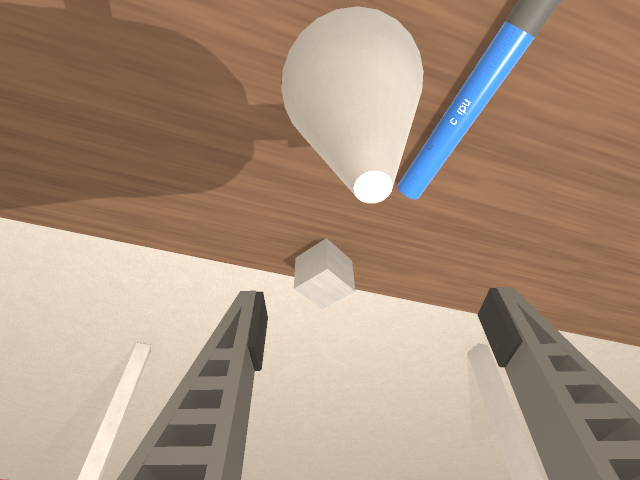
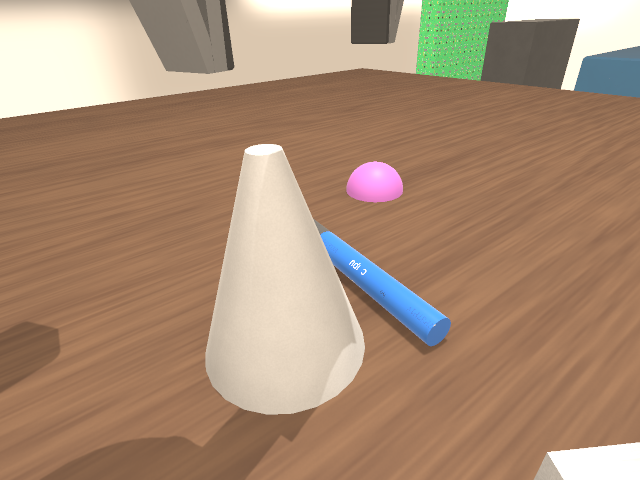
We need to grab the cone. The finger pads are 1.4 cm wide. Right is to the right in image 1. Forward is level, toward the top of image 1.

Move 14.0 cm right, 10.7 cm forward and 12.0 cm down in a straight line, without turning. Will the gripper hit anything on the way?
Yes.
